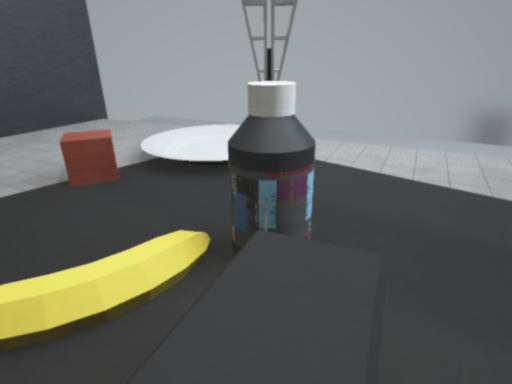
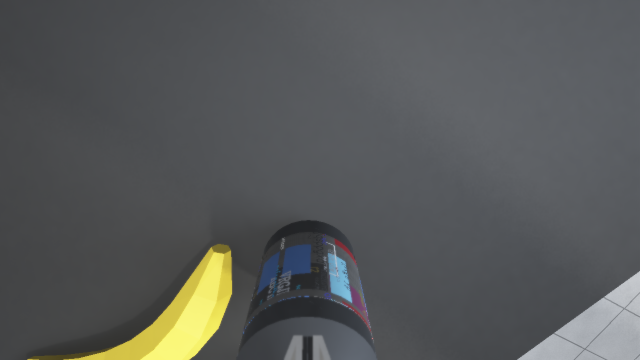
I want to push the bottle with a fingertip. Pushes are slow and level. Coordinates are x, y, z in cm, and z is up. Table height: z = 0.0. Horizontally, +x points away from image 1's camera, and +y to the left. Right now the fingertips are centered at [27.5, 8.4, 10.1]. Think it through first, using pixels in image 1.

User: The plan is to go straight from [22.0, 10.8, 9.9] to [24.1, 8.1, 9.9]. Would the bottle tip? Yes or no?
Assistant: Center of mass: [270, 189]
Path: [228, 116] to [276, 110]
The push is 9.9 cm up, and the edge of the base is 2.7 cm past the center of mass.
Tipping takes table friction over about 0.3, and most tables have more.
Answer: Yes
